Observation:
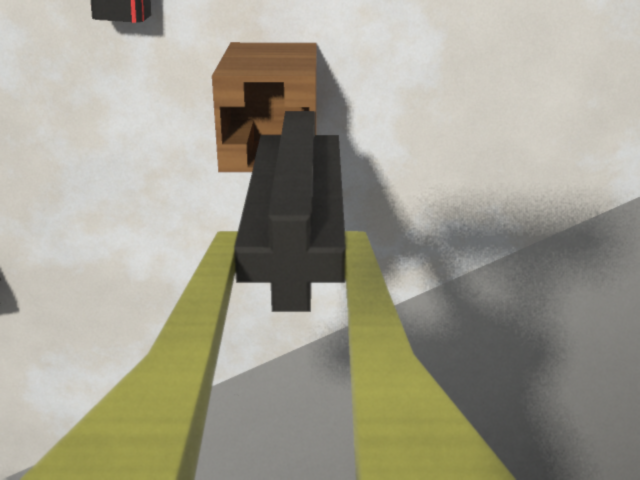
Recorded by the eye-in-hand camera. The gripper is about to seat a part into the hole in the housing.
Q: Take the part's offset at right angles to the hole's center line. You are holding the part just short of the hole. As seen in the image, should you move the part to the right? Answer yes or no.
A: No
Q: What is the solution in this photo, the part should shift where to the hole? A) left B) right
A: A
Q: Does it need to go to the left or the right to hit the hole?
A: left
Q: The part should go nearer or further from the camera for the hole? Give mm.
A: Nearer, 5 mm.
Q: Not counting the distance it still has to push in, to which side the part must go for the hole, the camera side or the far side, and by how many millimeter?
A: To the camera side, 5 mm.
